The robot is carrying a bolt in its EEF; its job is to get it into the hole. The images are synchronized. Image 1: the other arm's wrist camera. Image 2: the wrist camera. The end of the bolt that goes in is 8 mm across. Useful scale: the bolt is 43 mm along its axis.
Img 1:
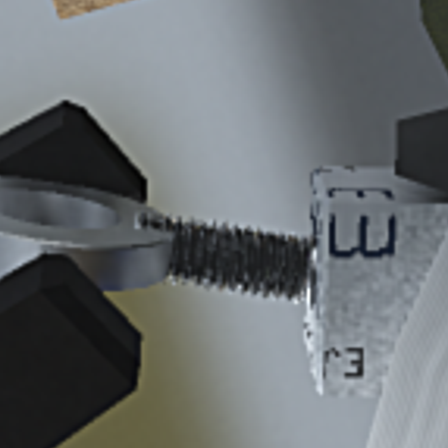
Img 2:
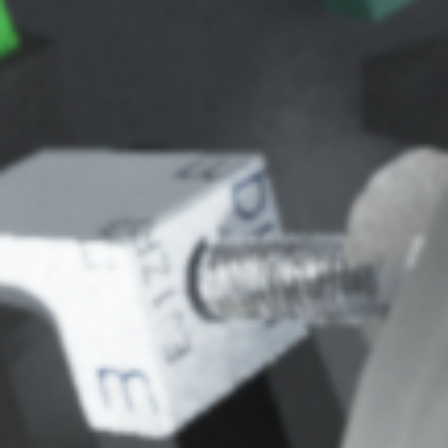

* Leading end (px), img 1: (306, 269)
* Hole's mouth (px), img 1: (313, 270)
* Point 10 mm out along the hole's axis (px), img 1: (224, 269)
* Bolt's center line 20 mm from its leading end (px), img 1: (129, 242)
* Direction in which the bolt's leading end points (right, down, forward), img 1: [0.96, 0.18, 0.21]
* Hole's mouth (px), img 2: (217, 276)
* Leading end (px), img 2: (222, 276)
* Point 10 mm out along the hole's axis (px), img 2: (297, 282)
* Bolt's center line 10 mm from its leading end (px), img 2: (313, 278)
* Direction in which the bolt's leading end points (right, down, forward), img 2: [-0.87, 0.04, 0.49]
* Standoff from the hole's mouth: 0.7 mm
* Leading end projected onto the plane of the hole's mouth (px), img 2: (217, 276)
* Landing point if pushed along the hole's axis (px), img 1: (313, 270)
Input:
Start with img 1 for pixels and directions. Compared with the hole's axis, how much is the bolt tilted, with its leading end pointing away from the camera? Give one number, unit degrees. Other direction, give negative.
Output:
4
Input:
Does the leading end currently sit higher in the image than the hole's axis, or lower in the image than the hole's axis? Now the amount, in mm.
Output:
0.0 mm
